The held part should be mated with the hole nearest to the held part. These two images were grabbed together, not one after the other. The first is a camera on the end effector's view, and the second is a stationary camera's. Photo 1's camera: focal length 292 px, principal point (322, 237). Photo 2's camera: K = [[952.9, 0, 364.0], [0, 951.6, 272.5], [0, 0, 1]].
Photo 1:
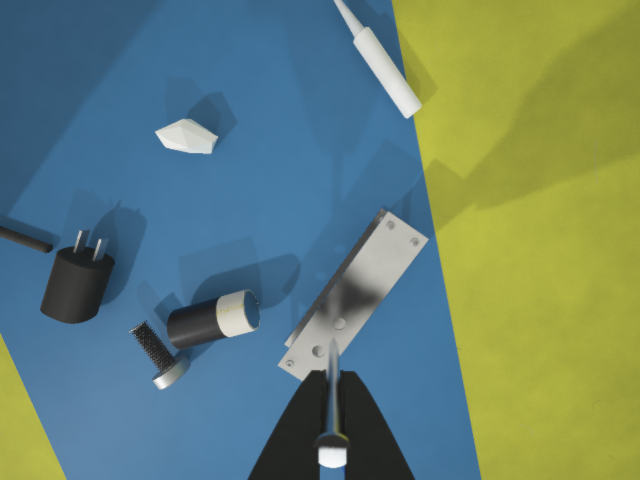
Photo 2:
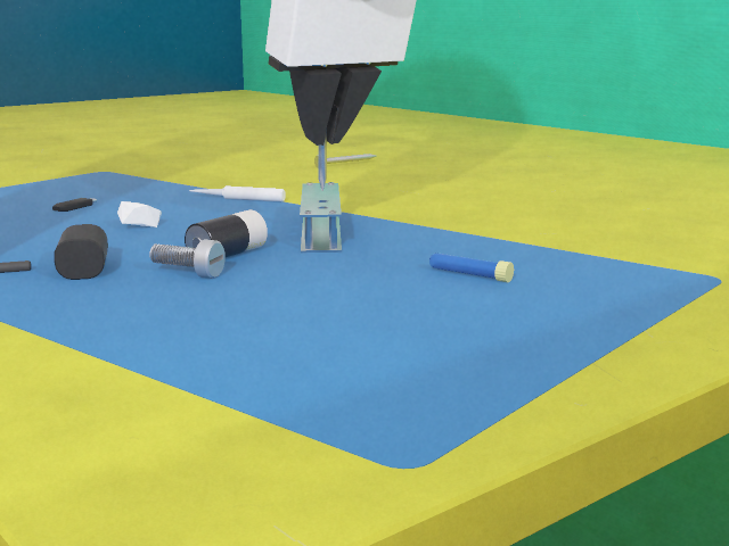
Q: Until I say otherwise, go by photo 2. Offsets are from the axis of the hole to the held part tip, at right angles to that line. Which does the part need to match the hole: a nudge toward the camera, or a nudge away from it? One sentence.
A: It needs a nudge away from the camera.

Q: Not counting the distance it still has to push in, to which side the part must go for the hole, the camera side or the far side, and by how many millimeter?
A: To the far side, 5.3 mm.
